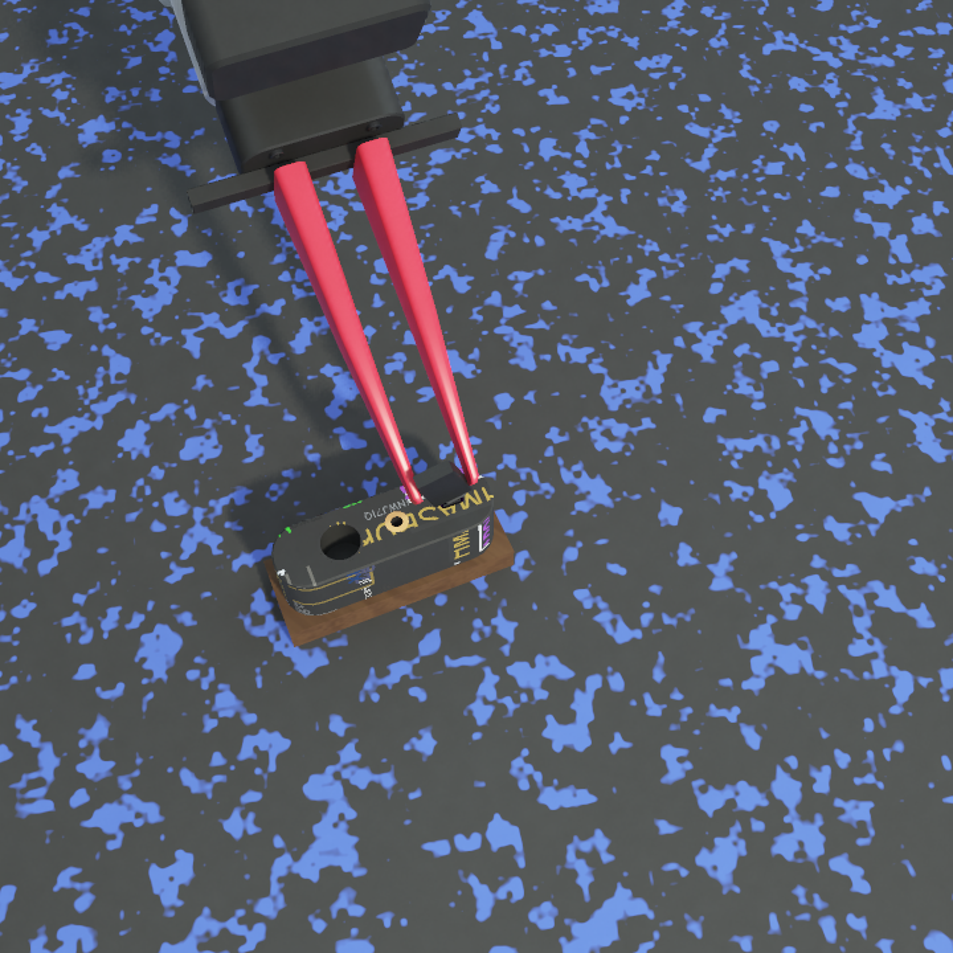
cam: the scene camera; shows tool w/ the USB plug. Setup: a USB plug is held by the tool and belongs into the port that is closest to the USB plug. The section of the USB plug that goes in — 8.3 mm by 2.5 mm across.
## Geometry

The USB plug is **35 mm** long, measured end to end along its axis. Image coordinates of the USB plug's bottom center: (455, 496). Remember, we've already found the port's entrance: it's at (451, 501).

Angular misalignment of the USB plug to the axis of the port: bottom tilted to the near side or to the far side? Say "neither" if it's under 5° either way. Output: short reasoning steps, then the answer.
Bottom at (455, 496)
30 mm back along its center line: (436, 477)
If it were straight, that would be at (453, 451)
The difference has a component of 22.4 px to the near side
At about 2.55 px/mm, that's 22.4 / 2.55 = 8.8 mm
Its upper end leans asin(8.8 / 30) = 17° that way, so its bottom points to the far side
Answer: far side

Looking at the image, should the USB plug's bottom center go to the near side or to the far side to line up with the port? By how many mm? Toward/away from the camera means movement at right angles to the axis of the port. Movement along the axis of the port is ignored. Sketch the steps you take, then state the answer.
Bottom at (455, 496), port at (451, 501)
Gap along the axis ≈ 4.6 mm
Pushed straight in, it lands at (456, 503)
Its miss has a component of 1.9 px to the near side
Scale that way ≈ 2.4 px/mm
Offset = 1.9 / 2.4 = 0.8 mm
Answer: far side, 0.8 mm

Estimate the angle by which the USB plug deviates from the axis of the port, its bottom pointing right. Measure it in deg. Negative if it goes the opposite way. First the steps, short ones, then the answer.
Bottom at (455, 496)
30 mm back along its center line: (436, 477)
If it were straight, that would be at (453, 451)
The difference has a component of 18.2 px left
At about 3.0 px/mm, that's 18.2 / 3.0 = 6.1 mm
Its upper end leans asin(6.1 / 30) = 12° that way, so its bottom points right
Answer: +12

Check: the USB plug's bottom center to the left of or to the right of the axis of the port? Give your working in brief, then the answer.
Bottom at (455, 496), port at (451, 501)
Gap along the axis ≈ 4.6 mm
Pushed straight in, it lands at (456, 503)
Its miss has a component of 4.0 px right
Scale that way ≈ 2.78 px/mm
Offset = 4.0 / 2.78 = 1.4 mm
Answer: right

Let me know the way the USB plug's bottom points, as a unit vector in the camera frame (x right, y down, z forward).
[0.20, 0.23, 0.95]
